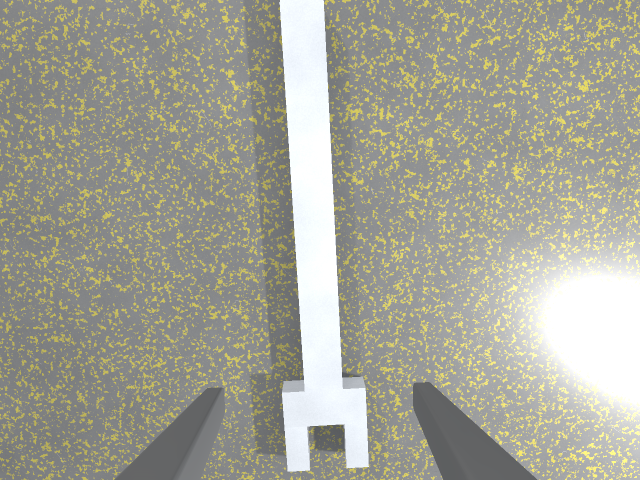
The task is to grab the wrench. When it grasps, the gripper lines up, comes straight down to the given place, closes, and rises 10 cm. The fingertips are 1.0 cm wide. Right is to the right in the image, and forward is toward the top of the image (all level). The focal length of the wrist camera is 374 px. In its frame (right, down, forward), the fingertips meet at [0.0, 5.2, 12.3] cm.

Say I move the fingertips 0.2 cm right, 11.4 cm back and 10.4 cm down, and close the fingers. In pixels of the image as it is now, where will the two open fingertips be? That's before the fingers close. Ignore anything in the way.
[273, 473] and [368, 470]

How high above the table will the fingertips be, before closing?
0.9 cm

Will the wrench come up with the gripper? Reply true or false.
false
